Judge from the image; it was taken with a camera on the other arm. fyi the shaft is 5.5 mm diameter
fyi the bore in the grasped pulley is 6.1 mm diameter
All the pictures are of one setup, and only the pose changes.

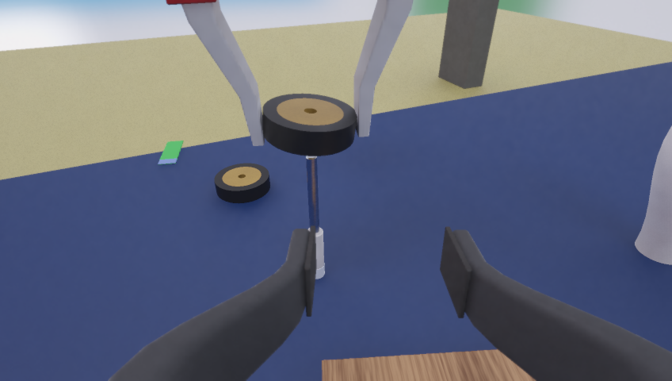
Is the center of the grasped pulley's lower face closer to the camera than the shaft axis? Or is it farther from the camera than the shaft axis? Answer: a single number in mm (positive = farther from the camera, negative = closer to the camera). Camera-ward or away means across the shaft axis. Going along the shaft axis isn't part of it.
-1.9

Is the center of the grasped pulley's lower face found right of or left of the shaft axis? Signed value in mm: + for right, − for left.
-0.7

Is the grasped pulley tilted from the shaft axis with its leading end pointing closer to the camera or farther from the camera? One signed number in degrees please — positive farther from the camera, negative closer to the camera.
2

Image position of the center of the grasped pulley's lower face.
[308, 134]

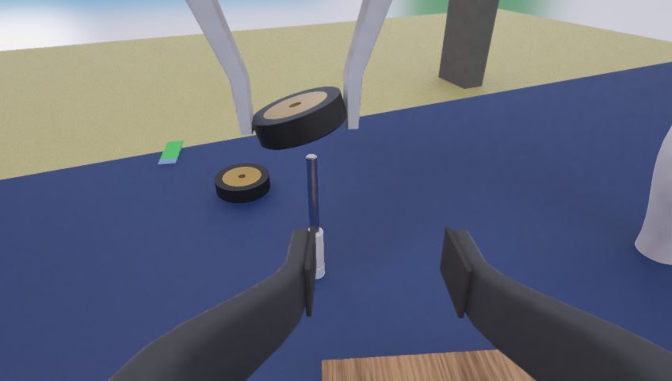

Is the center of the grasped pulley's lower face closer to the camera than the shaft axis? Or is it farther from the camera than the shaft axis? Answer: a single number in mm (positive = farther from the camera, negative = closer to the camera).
-1.7

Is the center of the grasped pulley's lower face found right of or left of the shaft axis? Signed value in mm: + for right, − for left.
-3.0

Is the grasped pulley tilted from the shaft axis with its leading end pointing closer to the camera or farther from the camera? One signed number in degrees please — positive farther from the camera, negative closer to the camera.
-5

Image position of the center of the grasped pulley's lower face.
[303, 128]

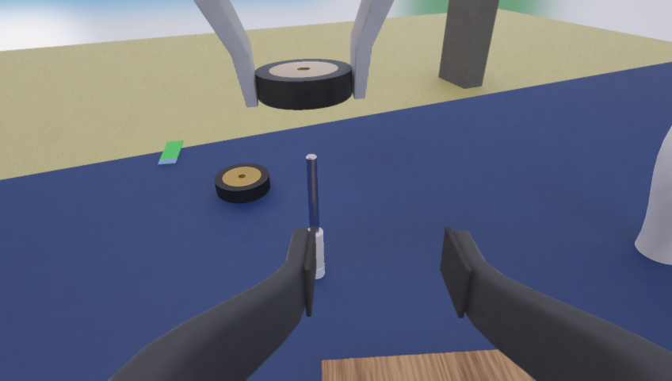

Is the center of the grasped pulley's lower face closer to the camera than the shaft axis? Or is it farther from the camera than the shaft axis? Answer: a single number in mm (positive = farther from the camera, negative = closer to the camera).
2.7

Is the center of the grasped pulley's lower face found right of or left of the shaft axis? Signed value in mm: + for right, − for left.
-1.4

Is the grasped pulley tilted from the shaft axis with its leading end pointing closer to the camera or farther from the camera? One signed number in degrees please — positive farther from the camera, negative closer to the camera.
-3

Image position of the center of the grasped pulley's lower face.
[305, 95]

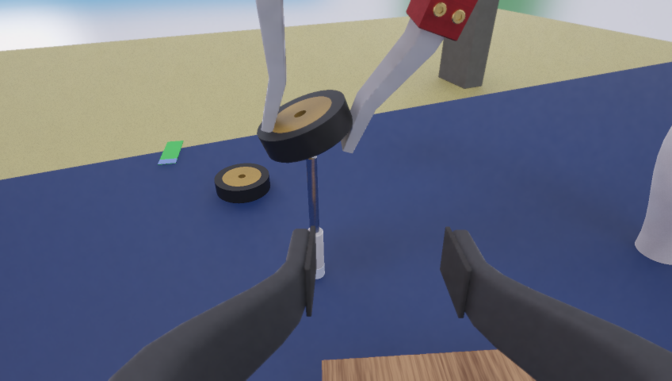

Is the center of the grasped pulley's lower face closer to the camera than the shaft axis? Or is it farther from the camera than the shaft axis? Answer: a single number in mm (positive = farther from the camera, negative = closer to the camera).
-3.9

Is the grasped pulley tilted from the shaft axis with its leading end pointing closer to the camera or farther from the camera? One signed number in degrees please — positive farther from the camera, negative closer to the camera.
1

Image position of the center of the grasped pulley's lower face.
[310, 136]

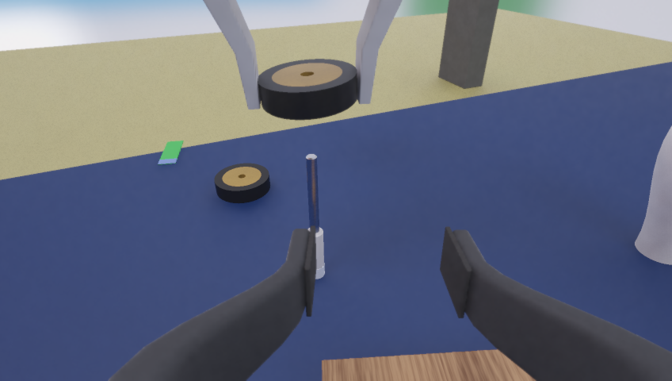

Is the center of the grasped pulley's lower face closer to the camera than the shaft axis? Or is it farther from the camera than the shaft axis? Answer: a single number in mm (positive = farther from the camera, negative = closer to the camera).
-2.3

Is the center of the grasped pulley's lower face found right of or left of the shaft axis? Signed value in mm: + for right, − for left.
0.6

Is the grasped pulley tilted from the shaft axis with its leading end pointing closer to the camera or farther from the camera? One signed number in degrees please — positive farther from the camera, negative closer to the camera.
2

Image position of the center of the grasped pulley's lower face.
[310, 100]

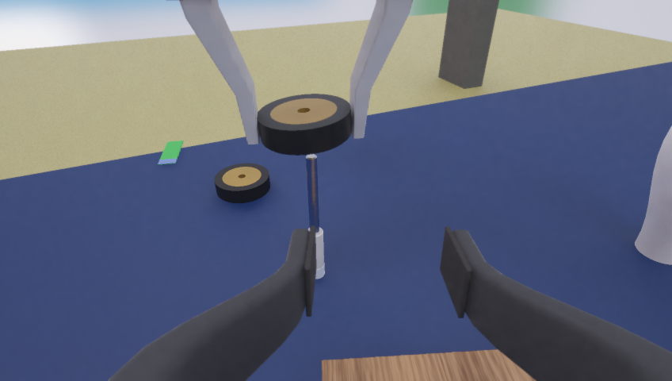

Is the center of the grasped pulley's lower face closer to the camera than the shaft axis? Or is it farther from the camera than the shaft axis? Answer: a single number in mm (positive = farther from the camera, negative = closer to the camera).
-1.9

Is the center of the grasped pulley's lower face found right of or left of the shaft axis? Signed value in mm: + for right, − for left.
-1.8

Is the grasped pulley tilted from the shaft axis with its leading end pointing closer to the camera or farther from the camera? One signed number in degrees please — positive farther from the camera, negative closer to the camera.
0

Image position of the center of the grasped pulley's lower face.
[306, 134]
